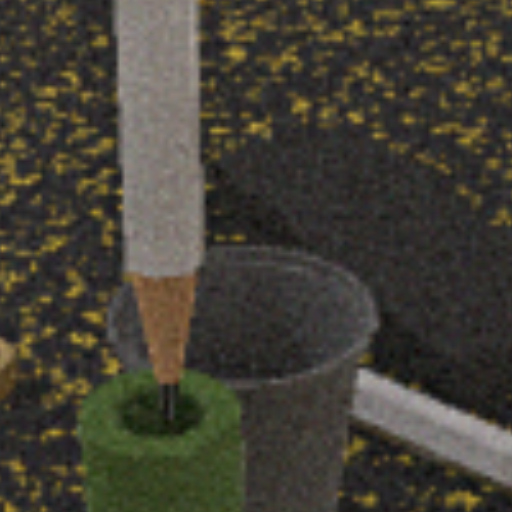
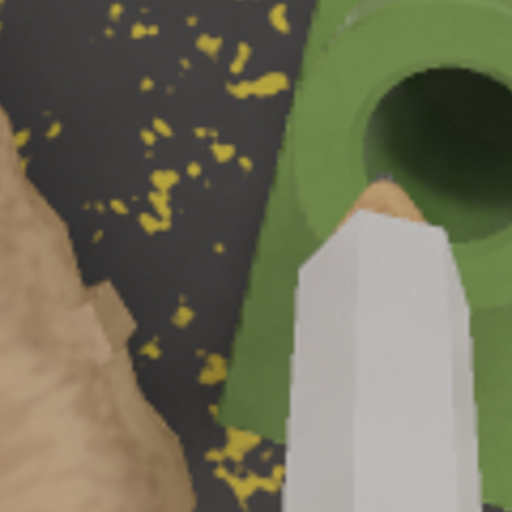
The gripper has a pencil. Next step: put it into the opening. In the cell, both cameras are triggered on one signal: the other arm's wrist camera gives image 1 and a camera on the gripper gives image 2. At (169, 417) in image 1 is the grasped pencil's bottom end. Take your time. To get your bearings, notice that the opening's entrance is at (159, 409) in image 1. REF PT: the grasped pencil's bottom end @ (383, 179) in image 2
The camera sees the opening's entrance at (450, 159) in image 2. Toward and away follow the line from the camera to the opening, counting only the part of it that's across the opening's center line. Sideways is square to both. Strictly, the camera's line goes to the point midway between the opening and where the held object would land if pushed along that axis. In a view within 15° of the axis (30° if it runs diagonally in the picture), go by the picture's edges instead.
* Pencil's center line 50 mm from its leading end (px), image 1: (157, 21)
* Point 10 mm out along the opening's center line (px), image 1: (156, 342)
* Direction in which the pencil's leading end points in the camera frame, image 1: [0.02, 0.91, 0.41]
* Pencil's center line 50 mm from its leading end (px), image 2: (383, 491)
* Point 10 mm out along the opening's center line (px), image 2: (424, 206)
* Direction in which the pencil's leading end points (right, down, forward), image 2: [0.00, -0.35, 0.94]
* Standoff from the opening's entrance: 1 mm
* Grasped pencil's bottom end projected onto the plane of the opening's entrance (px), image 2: (387, 173)
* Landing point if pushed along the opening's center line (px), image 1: (169, 426)

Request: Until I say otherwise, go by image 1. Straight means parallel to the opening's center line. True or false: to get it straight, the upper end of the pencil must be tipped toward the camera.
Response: True

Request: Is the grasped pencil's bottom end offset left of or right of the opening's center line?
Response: Right

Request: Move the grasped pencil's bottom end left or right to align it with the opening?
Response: Left

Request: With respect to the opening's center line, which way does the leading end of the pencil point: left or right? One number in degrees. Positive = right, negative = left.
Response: -1

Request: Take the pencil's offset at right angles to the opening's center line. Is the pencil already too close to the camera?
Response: Yes

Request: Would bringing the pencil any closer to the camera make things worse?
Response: Yes

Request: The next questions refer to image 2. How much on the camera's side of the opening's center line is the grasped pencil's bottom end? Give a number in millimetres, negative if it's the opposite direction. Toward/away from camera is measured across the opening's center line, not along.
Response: -3

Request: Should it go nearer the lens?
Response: Yes

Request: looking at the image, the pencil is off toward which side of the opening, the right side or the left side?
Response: the left side
